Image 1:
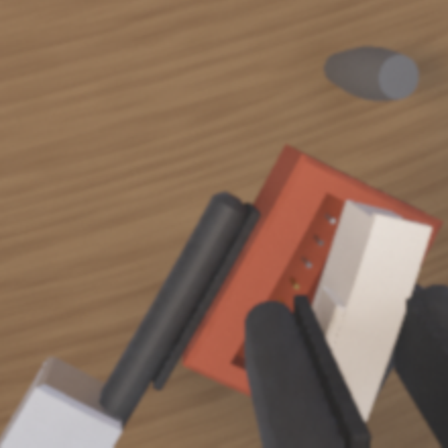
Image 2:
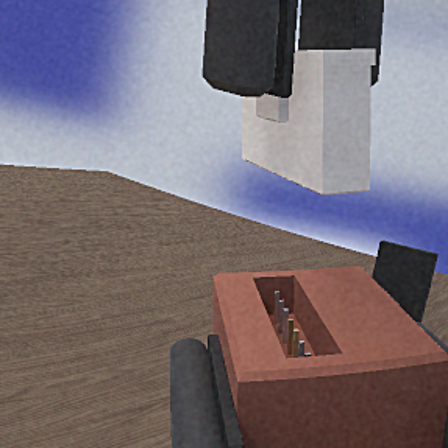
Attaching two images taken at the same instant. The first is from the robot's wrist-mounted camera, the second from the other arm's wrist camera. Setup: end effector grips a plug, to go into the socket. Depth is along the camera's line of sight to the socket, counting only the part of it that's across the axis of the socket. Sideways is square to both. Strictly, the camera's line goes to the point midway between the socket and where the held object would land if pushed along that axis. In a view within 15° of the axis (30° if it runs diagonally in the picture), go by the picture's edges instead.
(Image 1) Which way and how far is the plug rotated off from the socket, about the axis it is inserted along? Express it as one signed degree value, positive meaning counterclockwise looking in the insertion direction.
+11°
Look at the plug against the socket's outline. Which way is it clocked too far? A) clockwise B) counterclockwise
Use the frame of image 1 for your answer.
B
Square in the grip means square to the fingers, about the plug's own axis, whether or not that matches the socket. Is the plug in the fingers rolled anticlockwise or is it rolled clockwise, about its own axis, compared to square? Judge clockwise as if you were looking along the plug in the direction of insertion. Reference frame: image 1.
clockwise
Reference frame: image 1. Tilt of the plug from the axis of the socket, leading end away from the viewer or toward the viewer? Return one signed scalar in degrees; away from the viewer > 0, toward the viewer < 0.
0
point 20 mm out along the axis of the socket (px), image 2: x=293, y=182
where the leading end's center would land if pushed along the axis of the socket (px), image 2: x=294, y=304
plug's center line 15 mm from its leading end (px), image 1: x=356, y=342
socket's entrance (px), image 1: x=298, y=289
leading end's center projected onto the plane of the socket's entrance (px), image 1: x=310, y=279
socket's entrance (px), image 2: x=291, y=310
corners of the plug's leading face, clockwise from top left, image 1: x=346, y=199, x=390, y=210, x=321, y=417, x=276, y=408
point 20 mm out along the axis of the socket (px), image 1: x=318, y=322
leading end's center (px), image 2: x=297, y=173
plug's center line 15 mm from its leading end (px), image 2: x=297, y=73
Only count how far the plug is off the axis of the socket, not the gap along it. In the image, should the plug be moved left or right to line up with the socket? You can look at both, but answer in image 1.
Left
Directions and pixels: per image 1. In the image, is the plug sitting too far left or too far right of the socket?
Right
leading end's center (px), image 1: x=334, y=312
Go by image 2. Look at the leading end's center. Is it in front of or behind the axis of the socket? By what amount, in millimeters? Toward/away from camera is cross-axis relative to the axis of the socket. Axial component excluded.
behind, 2.5 mm
